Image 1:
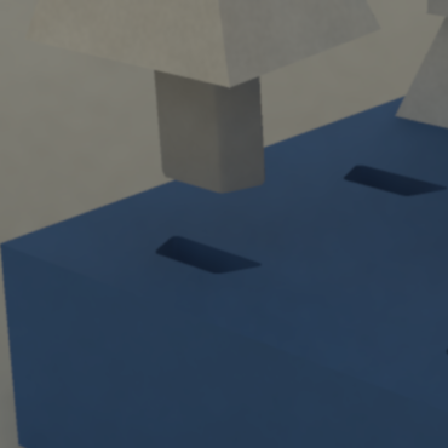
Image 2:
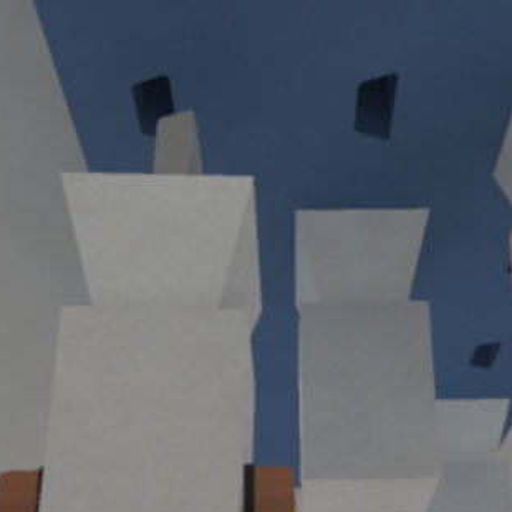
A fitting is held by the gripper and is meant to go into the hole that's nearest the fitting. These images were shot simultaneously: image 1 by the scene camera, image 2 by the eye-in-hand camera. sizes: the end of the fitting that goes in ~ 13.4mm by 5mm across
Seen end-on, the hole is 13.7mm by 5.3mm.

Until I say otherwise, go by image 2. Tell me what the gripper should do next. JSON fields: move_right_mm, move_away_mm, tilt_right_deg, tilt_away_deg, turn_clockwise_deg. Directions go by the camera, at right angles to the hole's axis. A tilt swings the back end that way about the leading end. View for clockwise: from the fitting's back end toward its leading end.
{"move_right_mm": -3.5, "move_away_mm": 3.3, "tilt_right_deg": 2, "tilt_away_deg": 0, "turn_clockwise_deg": 0}
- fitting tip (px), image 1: [207, 178]
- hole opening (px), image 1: [201, 256]
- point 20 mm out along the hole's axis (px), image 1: [194, 79]
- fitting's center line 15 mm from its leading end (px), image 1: [198, 46]
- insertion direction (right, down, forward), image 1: [0.09, 0.91, 0.41]
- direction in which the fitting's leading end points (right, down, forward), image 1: [0.12, 0.90, 0.43]
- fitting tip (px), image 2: [180, 142]
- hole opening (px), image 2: [155, 110]
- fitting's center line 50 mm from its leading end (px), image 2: [156, 501]
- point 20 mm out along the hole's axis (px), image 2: [151, 236]
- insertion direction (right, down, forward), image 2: [-0.02, -0.95, 0.31]
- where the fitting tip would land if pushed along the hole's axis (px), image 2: [181, 96]
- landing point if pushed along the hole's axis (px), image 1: [209, 240]
